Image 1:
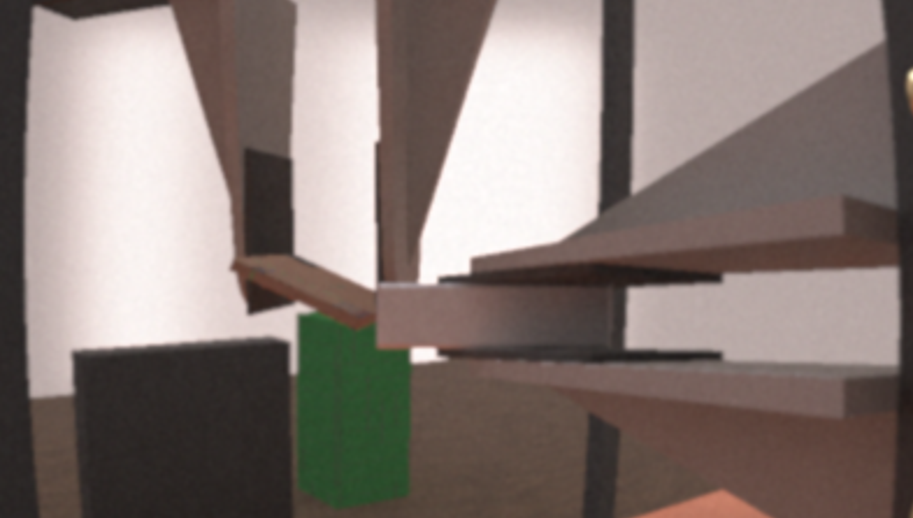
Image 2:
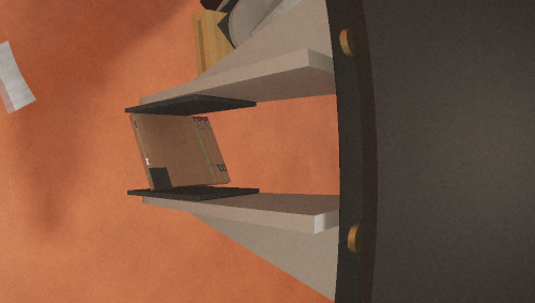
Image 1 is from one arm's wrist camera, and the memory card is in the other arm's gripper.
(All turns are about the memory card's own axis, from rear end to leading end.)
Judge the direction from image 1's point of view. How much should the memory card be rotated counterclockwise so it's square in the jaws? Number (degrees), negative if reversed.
+24
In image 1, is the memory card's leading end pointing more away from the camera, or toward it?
toward
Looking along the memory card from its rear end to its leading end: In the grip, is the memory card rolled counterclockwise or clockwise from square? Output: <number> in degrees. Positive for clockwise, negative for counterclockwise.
-24
